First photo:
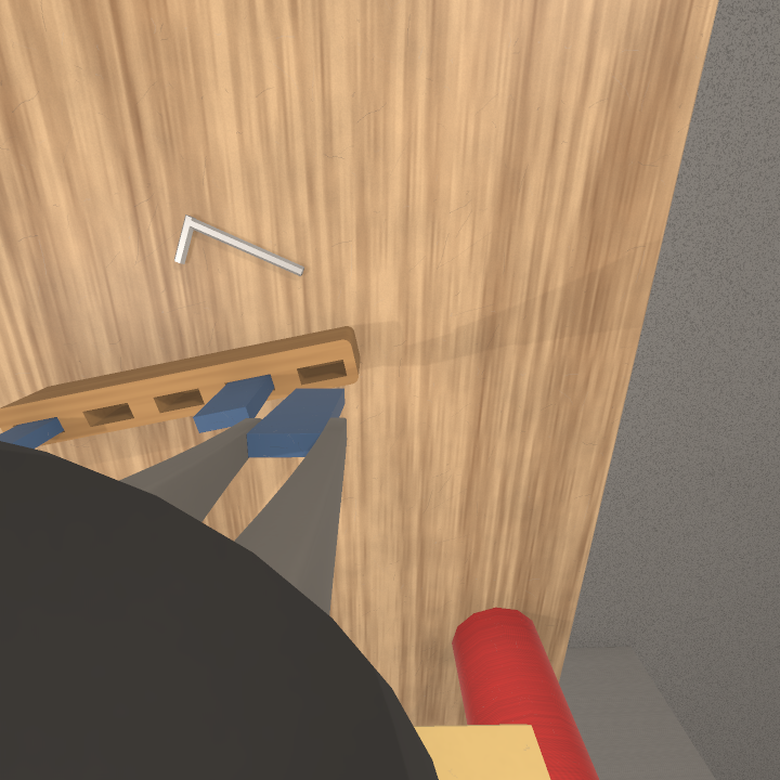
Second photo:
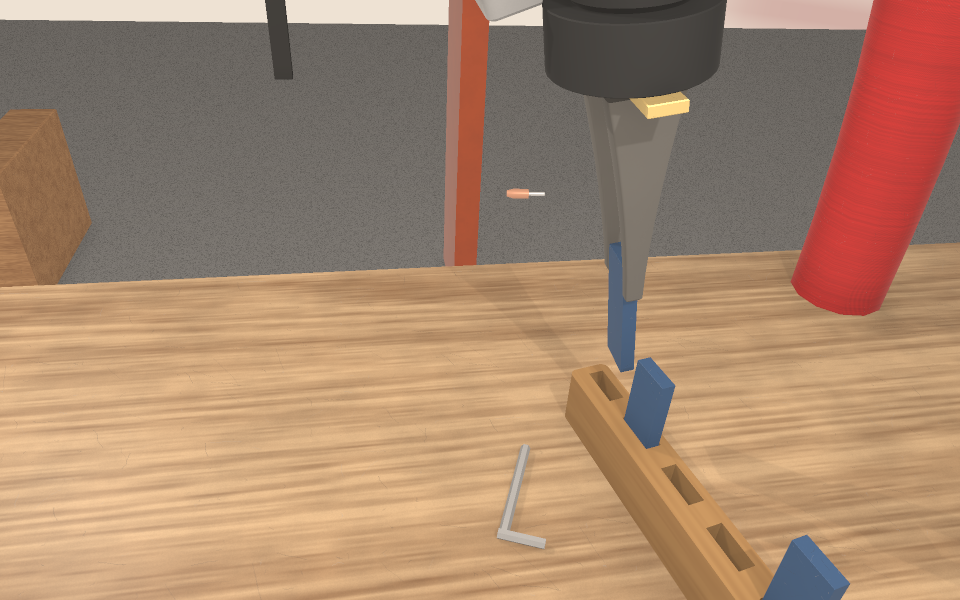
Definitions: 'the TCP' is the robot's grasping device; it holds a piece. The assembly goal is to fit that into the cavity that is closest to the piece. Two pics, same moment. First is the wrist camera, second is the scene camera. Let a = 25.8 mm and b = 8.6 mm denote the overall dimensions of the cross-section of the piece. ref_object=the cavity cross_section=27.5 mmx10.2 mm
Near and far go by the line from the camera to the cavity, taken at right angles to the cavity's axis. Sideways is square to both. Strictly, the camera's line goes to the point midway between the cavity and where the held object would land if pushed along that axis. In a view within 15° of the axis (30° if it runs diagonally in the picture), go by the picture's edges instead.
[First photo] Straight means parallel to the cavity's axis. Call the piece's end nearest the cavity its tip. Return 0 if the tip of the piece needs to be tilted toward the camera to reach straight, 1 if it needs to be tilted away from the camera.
0
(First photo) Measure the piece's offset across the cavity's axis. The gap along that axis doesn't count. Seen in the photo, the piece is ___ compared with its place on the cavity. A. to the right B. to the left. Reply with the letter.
A
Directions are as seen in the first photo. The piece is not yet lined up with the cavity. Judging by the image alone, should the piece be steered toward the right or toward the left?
Toward the left
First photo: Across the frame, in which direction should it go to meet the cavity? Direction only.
left
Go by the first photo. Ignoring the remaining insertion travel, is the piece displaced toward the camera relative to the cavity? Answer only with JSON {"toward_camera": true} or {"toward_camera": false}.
{"toward_camera": false}
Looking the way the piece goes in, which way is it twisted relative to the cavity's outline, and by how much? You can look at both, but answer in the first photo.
Clockwise, 11°
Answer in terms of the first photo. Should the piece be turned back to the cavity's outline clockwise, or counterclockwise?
counterclockwise
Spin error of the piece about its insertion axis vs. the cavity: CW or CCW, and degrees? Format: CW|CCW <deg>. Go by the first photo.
CW 11
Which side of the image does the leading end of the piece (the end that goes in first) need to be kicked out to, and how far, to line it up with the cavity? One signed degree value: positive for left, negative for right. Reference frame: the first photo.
5°
